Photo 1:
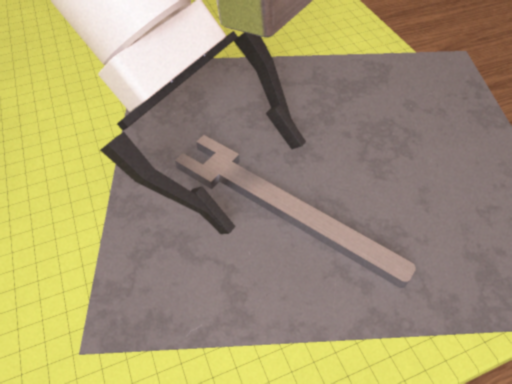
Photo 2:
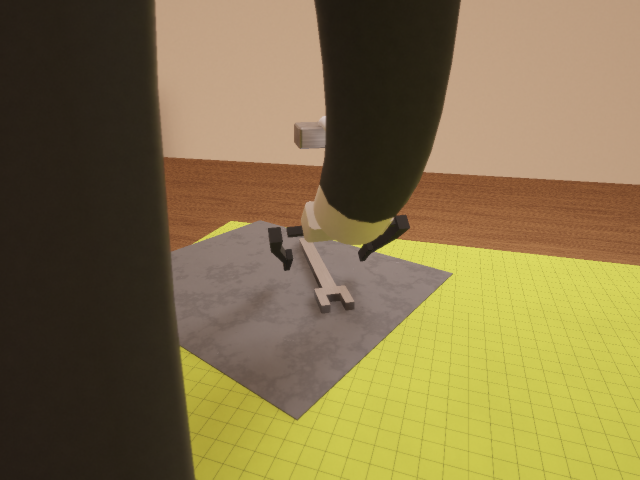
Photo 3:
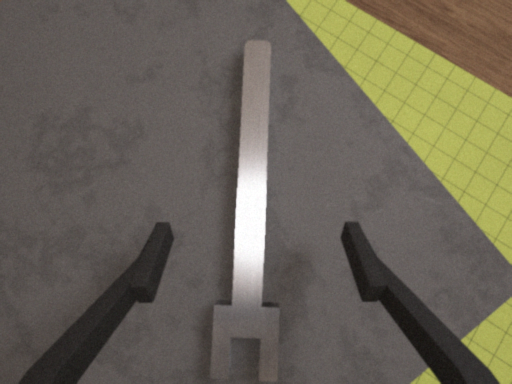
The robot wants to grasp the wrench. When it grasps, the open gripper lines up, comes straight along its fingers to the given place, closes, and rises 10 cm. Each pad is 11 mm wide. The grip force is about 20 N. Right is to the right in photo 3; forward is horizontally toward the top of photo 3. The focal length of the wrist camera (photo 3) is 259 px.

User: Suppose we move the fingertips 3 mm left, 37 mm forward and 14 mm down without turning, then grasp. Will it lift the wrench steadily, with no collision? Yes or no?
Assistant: Yes
